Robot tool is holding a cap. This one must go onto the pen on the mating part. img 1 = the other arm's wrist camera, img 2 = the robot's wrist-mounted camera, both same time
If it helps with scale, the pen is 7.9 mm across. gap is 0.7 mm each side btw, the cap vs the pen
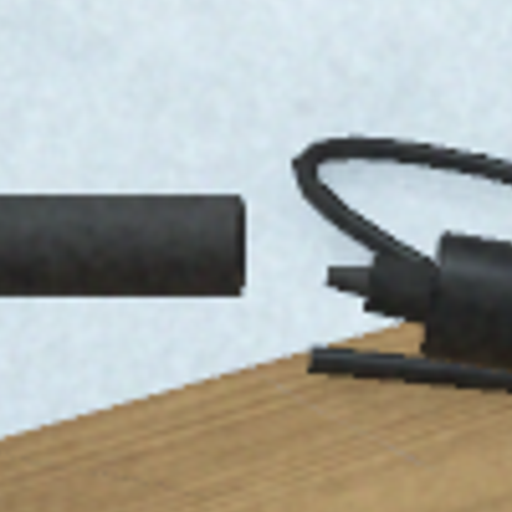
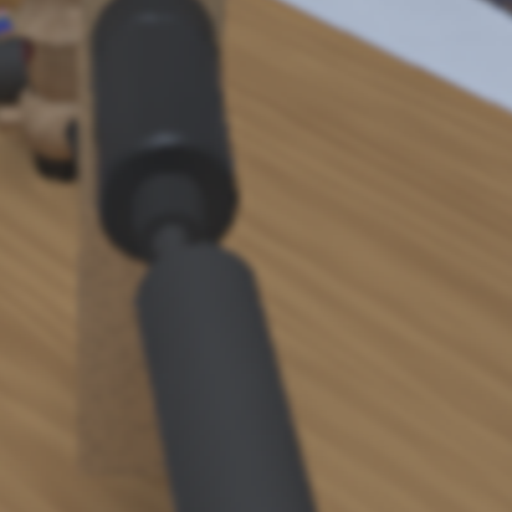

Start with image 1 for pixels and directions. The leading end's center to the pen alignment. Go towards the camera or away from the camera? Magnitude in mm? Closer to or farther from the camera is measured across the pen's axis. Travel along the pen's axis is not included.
3.2 mm away

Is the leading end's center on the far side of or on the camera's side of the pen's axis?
Camera's side

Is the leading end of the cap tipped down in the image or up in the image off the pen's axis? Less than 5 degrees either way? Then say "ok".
Up

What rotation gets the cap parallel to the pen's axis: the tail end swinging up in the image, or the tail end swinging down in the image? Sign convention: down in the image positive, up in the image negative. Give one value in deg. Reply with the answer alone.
-9

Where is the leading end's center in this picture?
(242,246)

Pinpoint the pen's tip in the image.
(327,276)

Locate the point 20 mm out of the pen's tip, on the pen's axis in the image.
(166,249)

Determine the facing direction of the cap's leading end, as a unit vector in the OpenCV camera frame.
[1.00, 0.00, 0.01]

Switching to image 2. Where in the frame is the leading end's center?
(195,293)

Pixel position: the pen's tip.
(173,268)

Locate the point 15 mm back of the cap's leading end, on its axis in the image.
(219,396)

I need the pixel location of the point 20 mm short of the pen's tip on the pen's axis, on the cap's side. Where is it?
(184,376)

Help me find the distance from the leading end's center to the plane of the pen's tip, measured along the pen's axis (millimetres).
10.6

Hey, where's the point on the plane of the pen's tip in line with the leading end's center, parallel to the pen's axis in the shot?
(189,238)

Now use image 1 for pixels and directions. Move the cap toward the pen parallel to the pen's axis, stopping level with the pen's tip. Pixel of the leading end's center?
(328,261)

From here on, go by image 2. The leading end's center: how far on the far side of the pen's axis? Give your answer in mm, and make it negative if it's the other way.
-3.1

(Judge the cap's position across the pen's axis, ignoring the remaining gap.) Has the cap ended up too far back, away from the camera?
No
